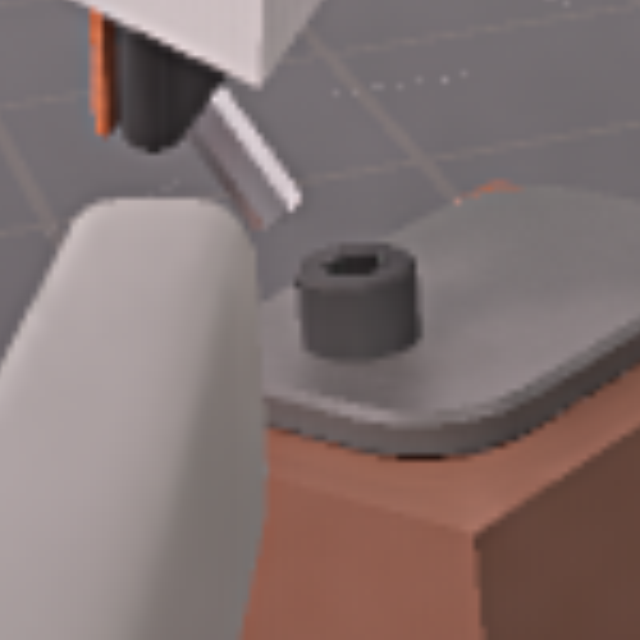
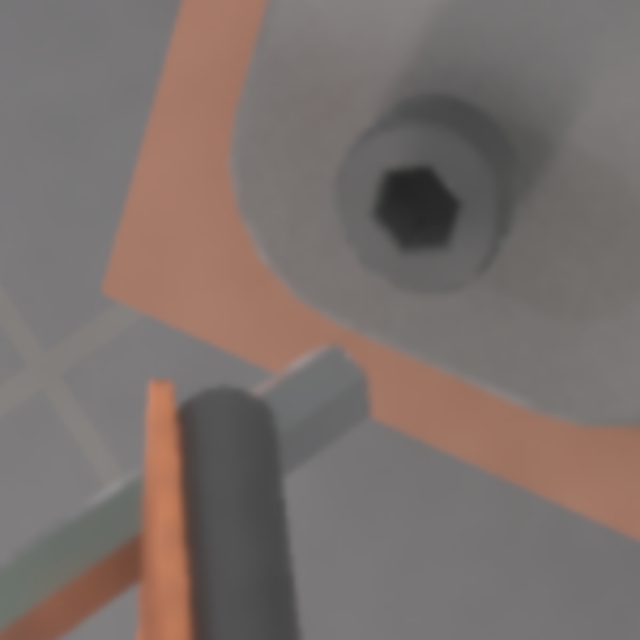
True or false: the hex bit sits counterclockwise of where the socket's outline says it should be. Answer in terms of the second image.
True.
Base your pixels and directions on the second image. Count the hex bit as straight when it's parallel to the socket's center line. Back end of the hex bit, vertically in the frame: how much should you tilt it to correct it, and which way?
11°, up
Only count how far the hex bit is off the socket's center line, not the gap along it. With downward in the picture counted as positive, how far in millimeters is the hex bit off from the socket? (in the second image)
+7.7 mm
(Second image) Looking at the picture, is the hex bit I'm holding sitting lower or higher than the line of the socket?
lower
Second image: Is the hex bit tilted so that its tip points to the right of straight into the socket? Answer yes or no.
yes
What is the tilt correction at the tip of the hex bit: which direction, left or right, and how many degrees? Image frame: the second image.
Left, 26°
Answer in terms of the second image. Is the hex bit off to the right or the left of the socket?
It's off to the left.
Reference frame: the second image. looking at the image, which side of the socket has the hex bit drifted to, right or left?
left
